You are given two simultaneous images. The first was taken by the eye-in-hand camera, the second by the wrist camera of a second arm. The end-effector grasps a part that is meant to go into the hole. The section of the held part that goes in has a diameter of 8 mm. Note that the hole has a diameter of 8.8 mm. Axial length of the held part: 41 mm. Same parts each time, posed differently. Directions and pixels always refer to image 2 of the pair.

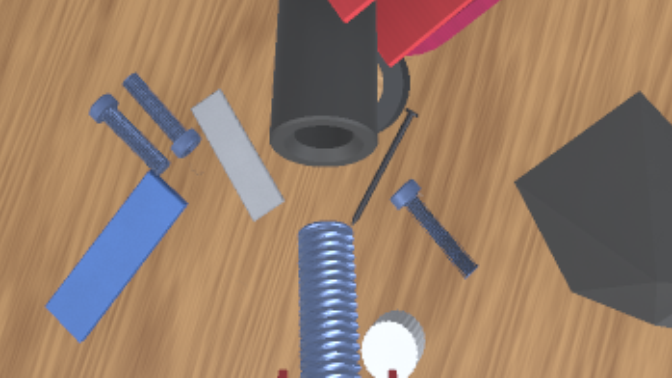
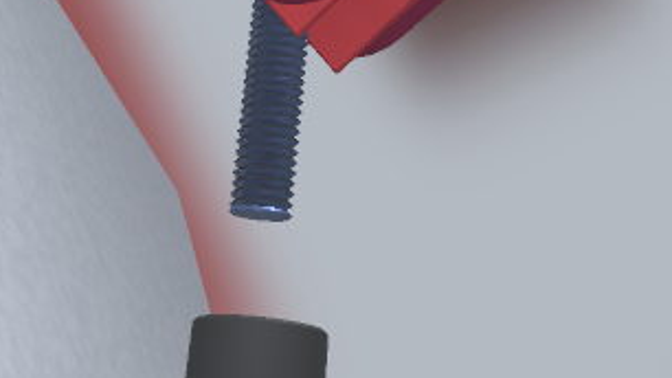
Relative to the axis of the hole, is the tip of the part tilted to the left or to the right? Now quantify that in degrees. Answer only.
0°
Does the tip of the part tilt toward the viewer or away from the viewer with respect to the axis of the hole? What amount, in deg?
away, 4°
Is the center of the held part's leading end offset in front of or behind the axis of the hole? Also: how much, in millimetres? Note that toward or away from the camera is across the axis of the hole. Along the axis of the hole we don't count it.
behind, 0.1 mm

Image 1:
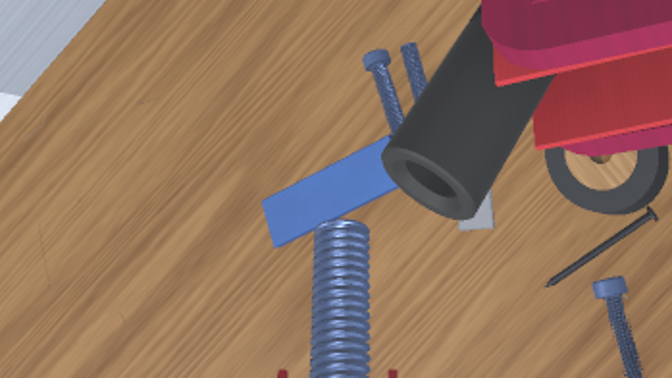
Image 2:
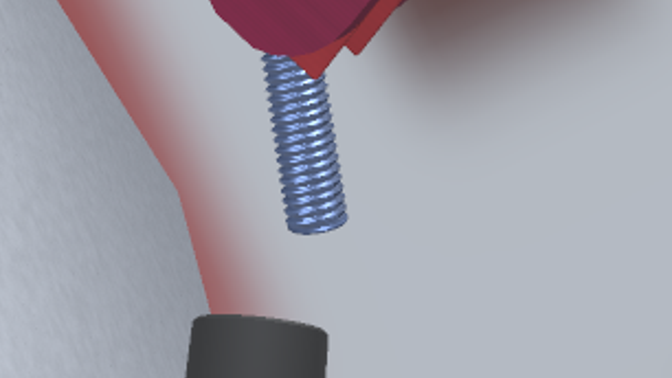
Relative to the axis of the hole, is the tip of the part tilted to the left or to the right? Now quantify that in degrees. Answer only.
right, 14°
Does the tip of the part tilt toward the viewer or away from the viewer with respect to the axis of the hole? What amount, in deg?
away, 30°
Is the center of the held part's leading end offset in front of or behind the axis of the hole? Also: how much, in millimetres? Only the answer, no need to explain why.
behind, 3.9 mm

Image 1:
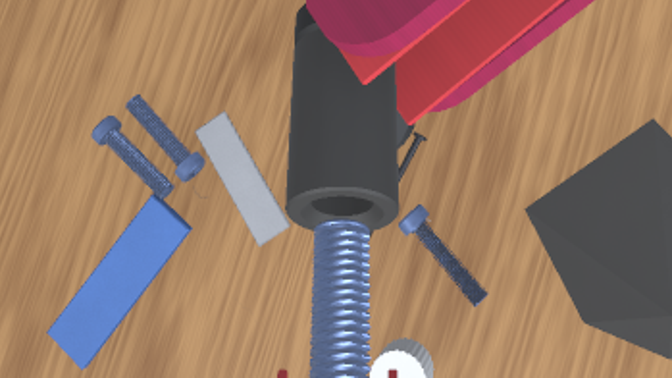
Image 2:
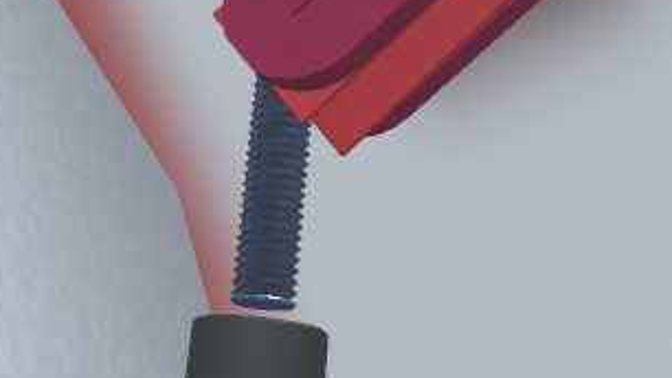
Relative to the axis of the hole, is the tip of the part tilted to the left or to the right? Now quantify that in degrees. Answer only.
0°
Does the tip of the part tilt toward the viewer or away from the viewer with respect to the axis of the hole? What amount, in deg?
0°
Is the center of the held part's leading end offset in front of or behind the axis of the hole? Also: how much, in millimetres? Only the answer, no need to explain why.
0.0 mm

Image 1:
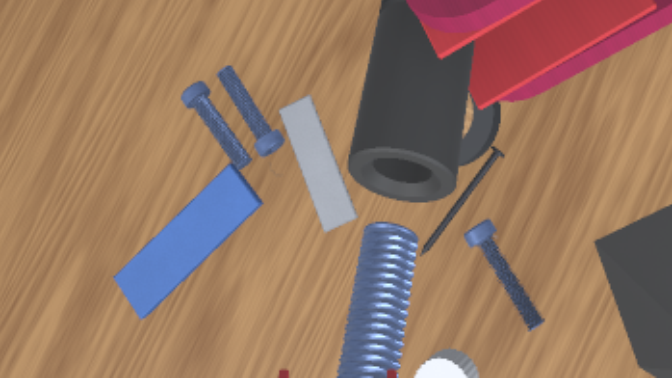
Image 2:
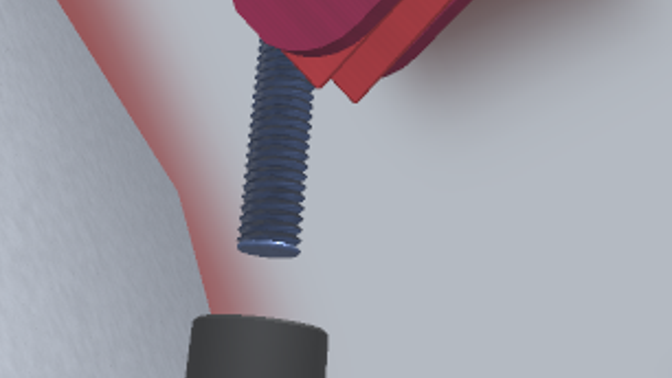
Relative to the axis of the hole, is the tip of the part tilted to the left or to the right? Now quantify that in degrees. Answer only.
0°
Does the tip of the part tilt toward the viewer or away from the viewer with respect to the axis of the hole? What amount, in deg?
0°
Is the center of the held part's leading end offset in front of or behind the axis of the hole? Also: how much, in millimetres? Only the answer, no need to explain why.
0.0 mm

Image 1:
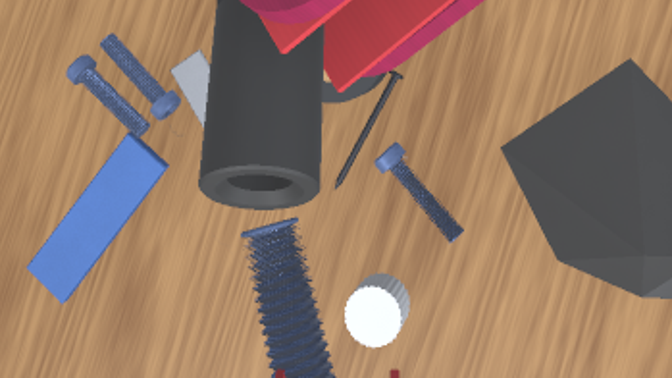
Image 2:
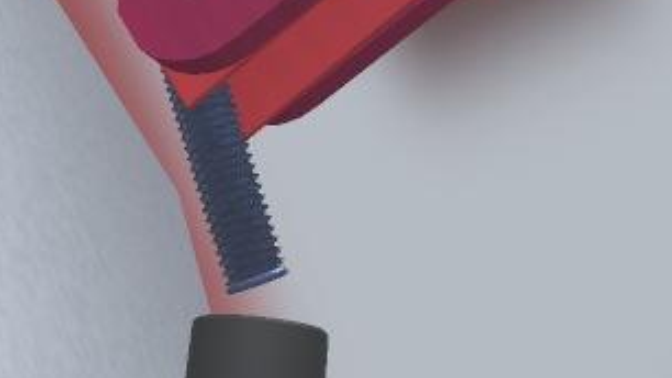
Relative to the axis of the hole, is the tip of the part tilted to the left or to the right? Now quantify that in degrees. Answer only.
right, 24°
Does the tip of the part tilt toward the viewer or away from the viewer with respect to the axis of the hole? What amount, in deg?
away, 5°
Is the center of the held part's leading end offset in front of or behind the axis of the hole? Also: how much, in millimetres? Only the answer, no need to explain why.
in front, 1.3 mm

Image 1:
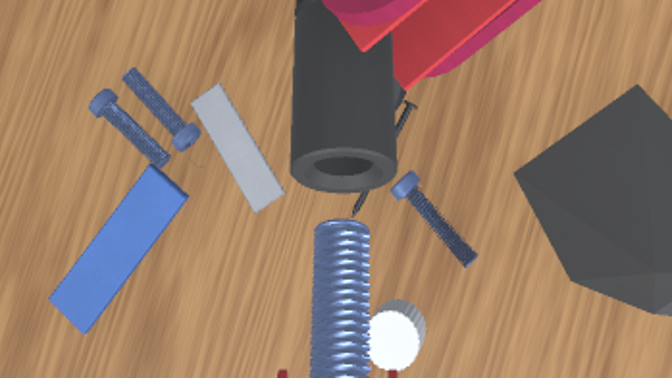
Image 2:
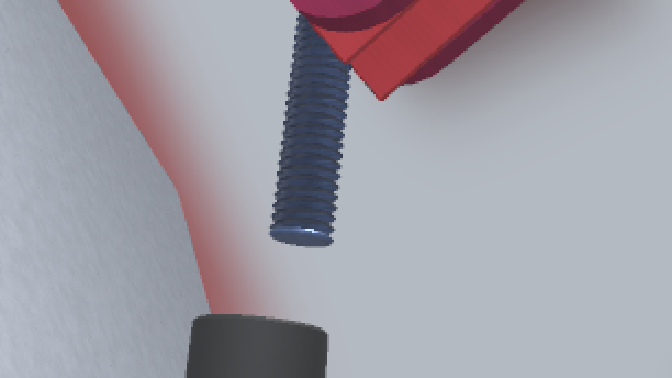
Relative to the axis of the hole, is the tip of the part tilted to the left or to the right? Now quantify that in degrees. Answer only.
left, 2°
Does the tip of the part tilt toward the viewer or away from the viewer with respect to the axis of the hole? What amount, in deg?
0°
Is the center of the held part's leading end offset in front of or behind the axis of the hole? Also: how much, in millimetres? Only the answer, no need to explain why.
in front, 1.6 mm
